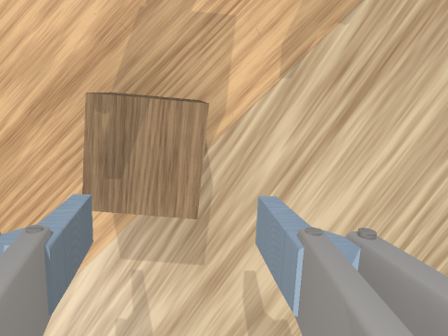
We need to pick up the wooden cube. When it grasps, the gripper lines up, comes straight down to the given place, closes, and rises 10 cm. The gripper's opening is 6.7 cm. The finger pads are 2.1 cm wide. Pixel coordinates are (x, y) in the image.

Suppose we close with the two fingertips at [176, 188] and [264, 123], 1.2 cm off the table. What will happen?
A finger hits the wooden cube on the way in.
